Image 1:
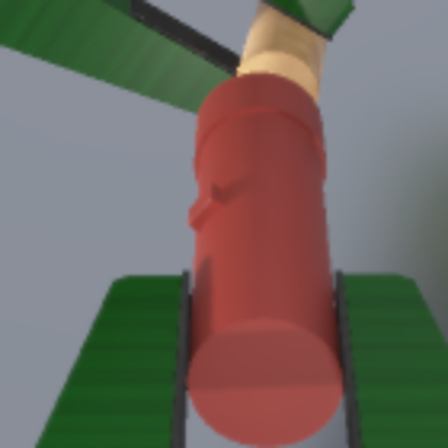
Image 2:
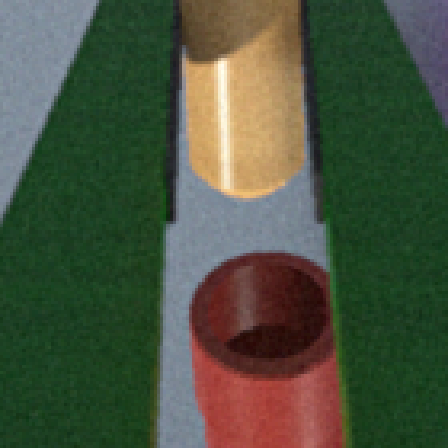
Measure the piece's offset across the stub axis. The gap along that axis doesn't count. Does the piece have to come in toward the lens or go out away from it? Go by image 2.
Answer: out
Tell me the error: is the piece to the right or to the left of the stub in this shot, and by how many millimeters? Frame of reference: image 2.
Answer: To the right, 1.3 millimeters
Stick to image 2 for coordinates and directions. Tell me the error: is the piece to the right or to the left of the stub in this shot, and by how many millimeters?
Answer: To the right, 1.3 millimeters
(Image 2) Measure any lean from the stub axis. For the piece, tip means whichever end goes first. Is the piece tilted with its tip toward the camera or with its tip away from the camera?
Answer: It's tilted 7° with its tip toward the camera.
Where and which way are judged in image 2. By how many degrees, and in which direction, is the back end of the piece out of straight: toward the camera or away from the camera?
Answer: 7°, away from the camera
